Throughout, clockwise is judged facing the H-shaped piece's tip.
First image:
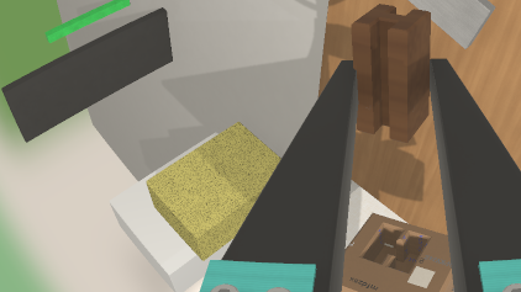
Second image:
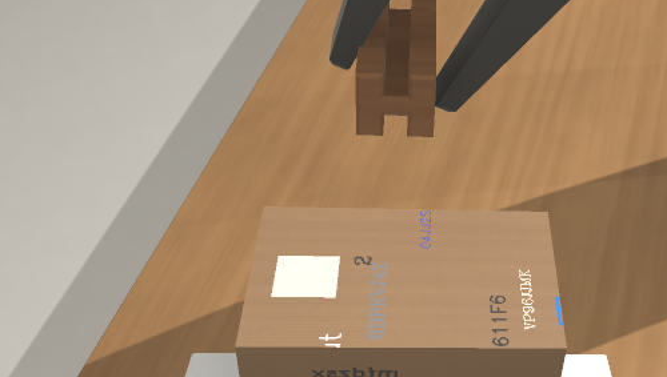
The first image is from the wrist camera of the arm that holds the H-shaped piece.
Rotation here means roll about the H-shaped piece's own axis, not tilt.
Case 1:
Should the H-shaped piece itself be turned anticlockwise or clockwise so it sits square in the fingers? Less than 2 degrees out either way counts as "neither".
Clockwise
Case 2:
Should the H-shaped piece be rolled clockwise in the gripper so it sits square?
Yes
